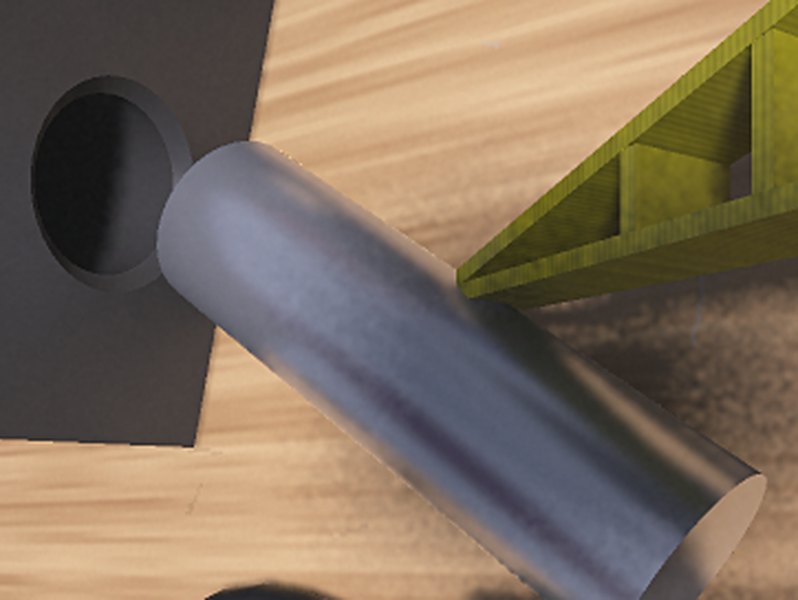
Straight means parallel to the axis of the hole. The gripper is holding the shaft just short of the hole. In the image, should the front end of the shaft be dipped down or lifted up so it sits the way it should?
down
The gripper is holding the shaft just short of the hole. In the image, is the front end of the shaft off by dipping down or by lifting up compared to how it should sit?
up
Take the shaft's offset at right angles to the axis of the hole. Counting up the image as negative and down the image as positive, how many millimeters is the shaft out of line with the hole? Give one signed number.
+3 mm
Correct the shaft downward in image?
No
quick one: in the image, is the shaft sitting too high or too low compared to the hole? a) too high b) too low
b
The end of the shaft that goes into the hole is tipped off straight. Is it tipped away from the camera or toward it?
away
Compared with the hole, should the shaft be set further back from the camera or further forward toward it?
Further forward
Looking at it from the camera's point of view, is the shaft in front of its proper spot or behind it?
behind
